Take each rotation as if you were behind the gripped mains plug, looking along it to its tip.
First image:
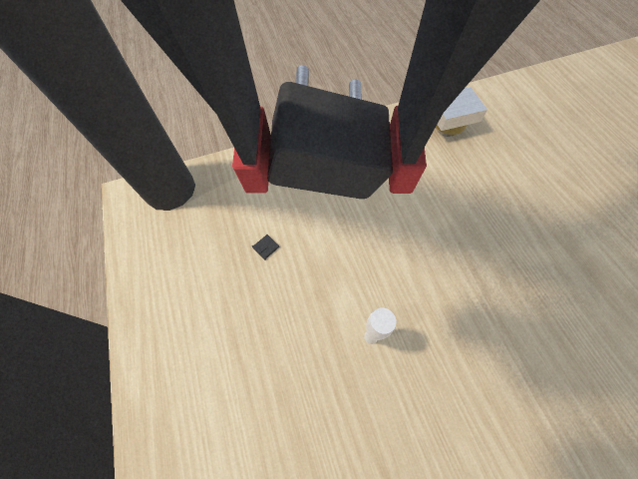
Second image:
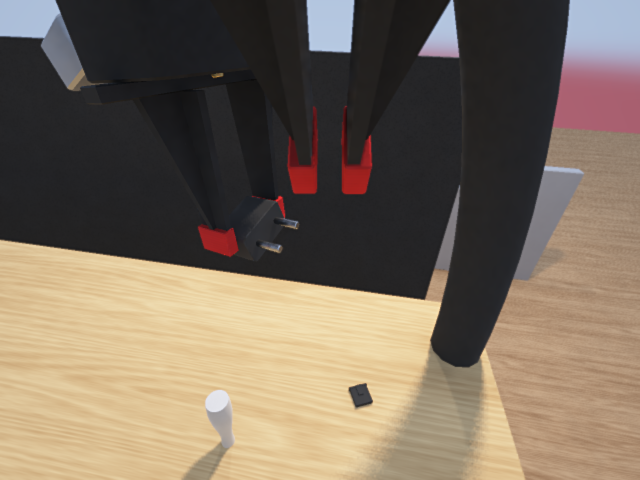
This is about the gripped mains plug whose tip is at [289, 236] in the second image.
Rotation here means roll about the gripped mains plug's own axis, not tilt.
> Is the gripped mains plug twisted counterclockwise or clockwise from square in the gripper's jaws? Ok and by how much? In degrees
clockwise, 18°
